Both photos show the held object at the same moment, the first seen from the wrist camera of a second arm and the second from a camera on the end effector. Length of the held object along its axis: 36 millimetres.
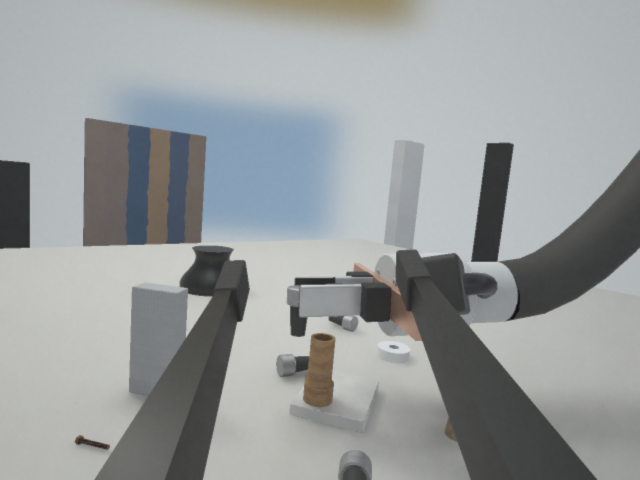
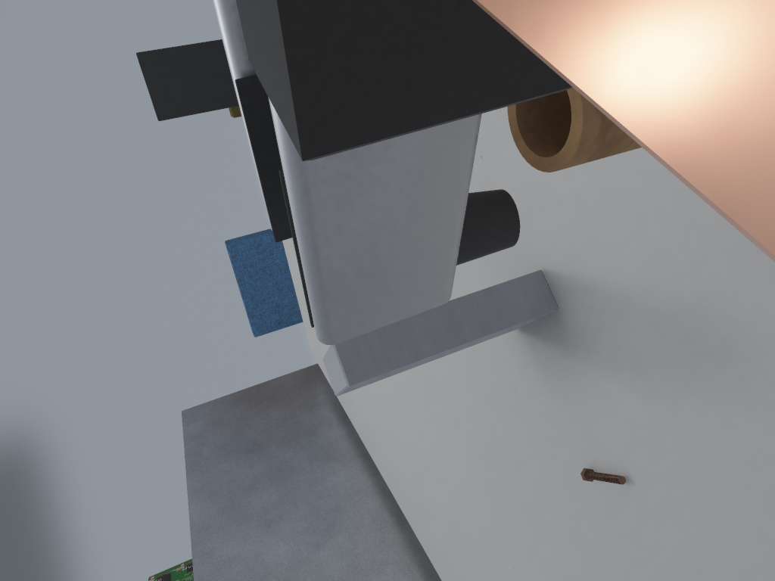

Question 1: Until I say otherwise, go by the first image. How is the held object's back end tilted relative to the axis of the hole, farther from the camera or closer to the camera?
Farther
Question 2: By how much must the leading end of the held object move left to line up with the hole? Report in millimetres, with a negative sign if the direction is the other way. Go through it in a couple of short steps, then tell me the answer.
Tip at (297, 334), hole at (323, 337)
Gap along the axis ≈ 2.8 mm
Pushed straight in, it lands at (297, 338)
Its miss has a component of 25.6 px left
Scale that way ≈ 1.34 px/mm
Offset = 25.6 / 1.34 = 19.1 mm
=> -19.1
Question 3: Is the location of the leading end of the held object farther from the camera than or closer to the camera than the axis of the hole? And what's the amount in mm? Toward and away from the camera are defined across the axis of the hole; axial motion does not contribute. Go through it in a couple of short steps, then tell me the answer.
The first image: tip at (297, 334), hole at (323, 337)
The second image: tip at (504, 218), hole at (541, 113)
Let g be the gap along the axis, d the offset away from the first image's camera, and s the offset to the right in the first image
s ≈ -19.1 mm
In the first image it looks 0.1 mm out along the axis: 0.94 g + 0.35 d + 0.01 s = 0.1
In the second image it looks 16.7 mm across the axis (down is positive): -0.8 d - 0.6 s = 16.7
Solving: g = 2.7 mm, d = -6.5 mm
=> Closer, 6.5 mm
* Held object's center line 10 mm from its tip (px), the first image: (298, 321)
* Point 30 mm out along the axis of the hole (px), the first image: (326, 298)
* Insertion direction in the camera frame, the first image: [-0.08, 0.99, 0.12]
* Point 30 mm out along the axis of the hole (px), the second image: (365, 155)
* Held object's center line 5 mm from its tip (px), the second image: (480, 224)
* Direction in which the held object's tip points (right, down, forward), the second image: [0.95, -0.23, 0.22]
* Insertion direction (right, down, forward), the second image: [0.91, -0.29, 0.28]
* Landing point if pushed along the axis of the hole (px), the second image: (517, 214)
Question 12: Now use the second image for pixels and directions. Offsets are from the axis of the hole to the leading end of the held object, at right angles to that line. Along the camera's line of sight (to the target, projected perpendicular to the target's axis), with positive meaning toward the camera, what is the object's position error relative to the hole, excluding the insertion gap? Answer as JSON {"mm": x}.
{"mm": -13.0}
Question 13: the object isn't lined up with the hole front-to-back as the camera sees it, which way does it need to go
forward, toward the camera
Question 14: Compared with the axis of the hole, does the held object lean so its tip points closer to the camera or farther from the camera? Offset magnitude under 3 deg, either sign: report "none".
Closer
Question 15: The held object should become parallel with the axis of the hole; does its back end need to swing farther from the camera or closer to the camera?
Closer
